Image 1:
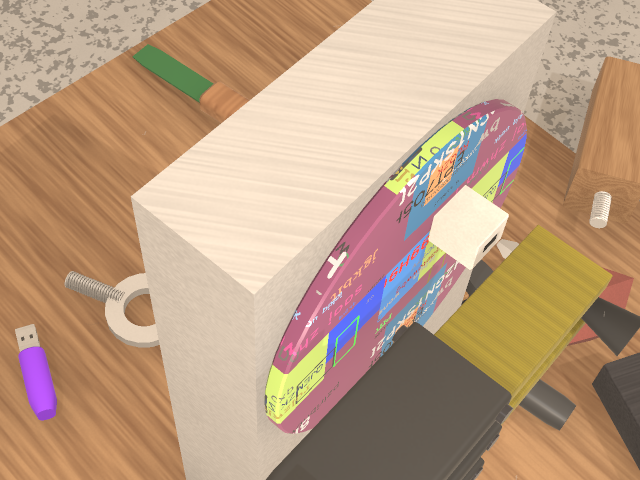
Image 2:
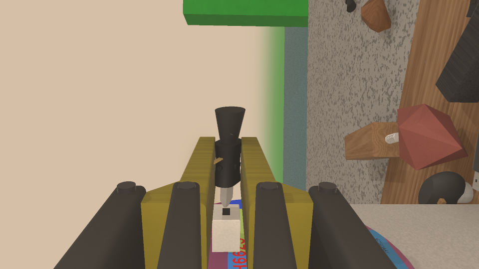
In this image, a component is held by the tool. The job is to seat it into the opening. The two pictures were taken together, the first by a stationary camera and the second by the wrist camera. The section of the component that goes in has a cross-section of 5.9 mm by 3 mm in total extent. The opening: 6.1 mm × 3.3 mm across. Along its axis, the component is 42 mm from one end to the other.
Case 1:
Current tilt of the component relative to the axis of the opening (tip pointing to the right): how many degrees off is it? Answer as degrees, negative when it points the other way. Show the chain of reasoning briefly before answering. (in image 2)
Tip at (226, 206)
30 mm back along its center line: (229, 139)
If it were straight, that would be at (226, 138)
The difference has a component of 2.7 px to the right
At about 2.47 px/mm, that's 2.7 / 2.47 = 1.1 mm
Its rear end leans asin(1.1 / 30) = 2° that way, so its tip points to the left
Answer: -2
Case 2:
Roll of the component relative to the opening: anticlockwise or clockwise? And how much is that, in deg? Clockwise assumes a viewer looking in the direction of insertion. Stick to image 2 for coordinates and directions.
28° clockwise
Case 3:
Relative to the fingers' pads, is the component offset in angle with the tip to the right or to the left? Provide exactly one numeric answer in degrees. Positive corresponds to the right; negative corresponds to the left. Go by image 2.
-2
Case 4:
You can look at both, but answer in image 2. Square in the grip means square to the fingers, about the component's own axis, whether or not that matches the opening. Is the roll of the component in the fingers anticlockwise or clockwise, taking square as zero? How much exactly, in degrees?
28° clockwise
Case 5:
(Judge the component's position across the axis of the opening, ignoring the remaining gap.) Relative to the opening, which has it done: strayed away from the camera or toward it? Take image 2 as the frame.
away
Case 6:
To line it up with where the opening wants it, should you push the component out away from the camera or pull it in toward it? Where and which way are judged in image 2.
Pull in
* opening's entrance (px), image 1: (490, 242)
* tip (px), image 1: (499, 242)
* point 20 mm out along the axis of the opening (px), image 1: (552, 285)
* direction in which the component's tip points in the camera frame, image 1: [-0.75, -0.58, 0.30]
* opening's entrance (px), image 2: (226, 211)
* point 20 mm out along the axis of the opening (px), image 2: (226, 167)
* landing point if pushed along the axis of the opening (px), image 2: (226, 209)
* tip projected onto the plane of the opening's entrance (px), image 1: (494, 238)
